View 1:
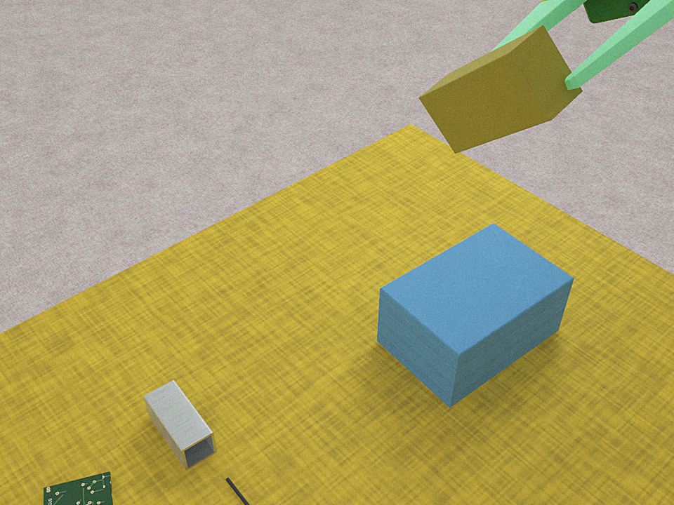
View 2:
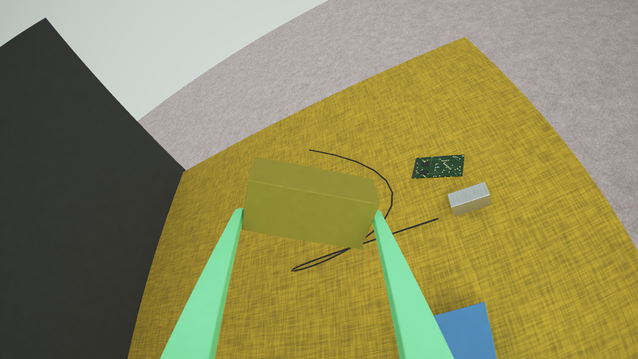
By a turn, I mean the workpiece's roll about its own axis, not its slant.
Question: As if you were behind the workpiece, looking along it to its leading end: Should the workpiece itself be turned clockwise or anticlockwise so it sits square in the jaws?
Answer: Anticlockwise
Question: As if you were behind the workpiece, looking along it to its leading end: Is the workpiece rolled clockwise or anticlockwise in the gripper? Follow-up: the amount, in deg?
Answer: Clockwise, 12°
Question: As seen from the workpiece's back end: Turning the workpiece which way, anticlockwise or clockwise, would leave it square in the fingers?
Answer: Anticlockwise
